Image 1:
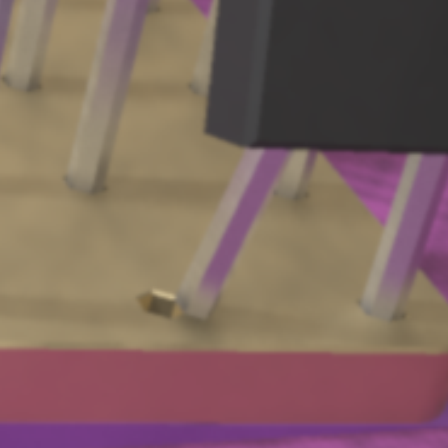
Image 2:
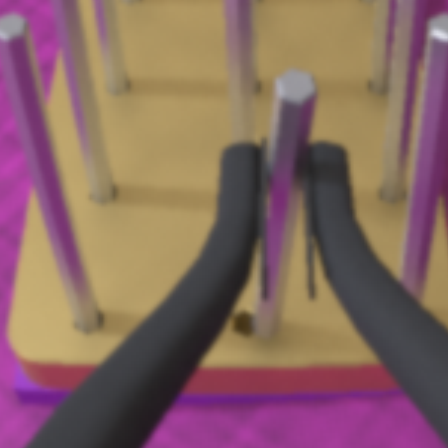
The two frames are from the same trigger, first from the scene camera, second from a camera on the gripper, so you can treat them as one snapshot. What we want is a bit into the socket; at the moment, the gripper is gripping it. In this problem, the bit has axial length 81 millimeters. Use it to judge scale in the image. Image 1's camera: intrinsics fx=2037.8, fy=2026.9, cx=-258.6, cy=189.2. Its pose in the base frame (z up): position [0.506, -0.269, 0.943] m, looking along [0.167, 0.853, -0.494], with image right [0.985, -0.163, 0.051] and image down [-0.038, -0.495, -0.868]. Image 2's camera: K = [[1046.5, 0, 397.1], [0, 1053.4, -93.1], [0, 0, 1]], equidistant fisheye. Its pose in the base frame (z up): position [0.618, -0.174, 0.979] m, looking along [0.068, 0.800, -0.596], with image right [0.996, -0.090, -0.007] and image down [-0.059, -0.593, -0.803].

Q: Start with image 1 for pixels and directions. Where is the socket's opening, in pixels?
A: [161, 304]
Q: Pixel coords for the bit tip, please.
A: [193, 306]
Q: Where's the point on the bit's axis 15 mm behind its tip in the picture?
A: [238, 214]
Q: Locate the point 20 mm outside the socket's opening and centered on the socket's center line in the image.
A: [199, 162]
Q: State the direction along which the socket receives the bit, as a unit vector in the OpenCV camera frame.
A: [-0.12, 0.87, 0.48]
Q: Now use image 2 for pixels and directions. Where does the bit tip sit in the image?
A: [266, 327]
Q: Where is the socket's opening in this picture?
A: [246, 322]
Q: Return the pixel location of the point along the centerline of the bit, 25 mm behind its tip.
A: [272, 273]
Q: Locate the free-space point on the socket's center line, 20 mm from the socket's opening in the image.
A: [241, 262]
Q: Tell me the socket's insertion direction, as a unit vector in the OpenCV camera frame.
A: [-0.07, 0.81, 0.59]
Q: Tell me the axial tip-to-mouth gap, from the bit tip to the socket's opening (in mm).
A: 0.6
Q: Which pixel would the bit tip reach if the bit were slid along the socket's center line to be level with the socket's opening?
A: [266, 328]
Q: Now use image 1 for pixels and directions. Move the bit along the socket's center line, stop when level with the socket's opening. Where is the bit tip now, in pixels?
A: [192, 310]
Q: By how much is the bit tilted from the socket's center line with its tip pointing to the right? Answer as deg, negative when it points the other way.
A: -8
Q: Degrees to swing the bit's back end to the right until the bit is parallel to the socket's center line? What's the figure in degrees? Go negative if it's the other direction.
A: -8
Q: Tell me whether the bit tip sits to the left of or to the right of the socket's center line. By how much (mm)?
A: 3.8 mm right
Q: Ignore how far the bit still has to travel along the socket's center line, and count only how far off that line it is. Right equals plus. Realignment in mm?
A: -3.8 mm
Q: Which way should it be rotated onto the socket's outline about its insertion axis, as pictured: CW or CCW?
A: CW
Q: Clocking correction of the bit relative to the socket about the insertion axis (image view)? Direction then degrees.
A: CW 13 deg
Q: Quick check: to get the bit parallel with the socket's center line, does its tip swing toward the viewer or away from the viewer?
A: Toward
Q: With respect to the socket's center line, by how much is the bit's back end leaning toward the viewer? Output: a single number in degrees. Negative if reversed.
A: +7
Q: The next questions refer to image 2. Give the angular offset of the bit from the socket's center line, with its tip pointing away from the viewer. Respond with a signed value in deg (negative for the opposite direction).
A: +10
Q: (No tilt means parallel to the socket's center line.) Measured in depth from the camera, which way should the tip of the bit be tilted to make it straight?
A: Toward the camera
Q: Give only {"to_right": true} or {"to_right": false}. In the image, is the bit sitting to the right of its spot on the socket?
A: {"to_right": true}
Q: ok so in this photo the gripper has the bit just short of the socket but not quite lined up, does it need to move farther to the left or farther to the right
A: farther to the left
